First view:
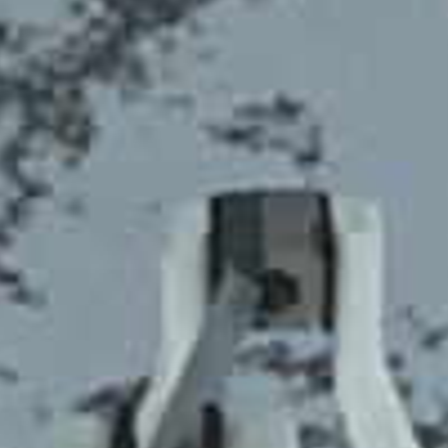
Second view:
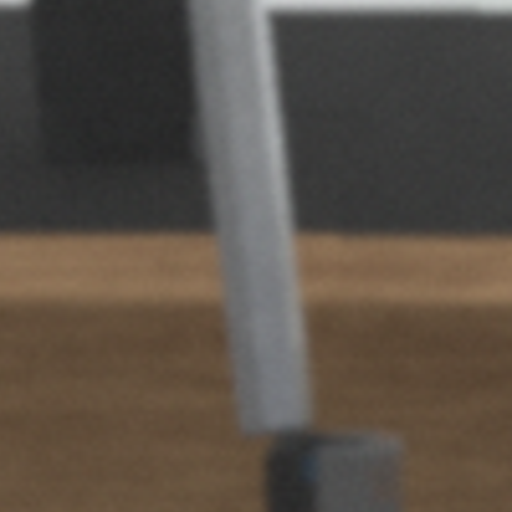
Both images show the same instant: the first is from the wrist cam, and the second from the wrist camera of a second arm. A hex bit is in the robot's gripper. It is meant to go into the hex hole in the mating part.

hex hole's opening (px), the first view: (274, 292)
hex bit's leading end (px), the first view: (239, 293)
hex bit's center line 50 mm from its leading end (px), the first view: (186, 429)
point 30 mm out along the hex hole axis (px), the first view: (284, 389)
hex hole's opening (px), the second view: (335, 440)
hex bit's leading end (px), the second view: (277, 433)
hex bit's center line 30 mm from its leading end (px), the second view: (231, 36)
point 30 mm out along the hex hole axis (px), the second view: (332, 34)
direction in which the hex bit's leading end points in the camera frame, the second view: [0.11, 0.99, 0.06]
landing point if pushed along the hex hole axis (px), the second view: (278, 440)
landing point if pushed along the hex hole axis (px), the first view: (239, 291)
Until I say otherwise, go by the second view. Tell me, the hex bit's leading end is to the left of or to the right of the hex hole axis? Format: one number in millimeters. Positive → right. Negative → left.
-4.4
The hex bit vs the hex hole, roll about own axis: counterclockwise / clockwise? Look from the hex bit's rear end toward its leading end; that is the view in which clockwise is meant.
clockwise
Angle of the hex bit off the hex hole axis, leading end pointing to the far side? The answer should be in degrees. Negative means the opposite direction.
-6
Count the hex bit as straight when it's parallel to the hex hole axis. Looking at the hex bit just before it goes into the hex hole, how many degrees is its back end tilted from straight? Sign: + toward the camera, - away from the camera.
-6°
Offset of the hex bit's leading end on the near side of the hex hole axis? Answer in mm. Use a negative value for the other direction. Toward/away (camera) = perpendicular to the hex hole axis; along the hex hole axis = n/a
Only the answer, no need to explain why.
-0.5
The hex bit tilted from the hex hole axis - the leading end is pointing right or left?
right
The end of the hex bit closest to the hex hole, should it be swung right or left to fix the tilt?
It should be swung left.
